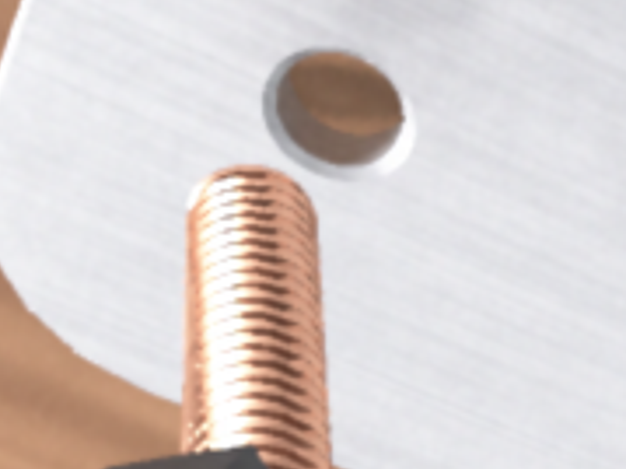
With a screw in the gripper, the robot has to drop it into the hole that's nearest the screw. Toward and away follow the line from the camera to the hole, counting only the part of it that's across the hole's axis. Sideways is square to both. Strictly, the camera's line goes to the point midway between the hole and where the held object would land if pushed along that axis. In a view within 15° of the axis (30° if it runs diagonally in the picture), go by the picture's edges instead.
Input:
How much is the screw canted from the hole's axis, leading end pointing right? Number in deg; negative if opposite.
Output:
-11

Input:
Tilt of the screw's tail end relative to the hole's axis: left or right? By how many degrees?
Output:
Right, 11 degrees

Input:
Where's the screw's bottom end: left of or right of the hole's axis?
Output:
Left

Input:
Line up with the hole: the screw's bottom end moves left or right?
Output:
Right

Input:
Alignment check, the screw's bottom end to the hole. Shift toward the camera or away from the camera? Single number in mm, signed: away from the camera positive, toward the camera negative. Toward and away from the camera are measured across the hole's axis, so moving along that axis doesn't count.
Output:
-2.7

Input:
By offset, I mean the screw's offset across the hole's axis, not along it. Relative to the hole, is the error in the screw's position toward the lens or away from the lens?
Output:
Away from the lens
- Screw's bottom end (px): (252, 215)
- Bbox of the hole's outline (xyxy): [273, 57, 403, 171]
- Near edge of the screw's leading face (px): (271, 165)
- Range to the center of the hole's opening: 15.8 cm
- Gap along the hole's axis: 11.7 mm
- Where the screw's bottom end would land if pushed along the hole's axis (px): (288, 130)
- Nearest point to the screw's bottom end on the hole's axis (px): (306, 199)
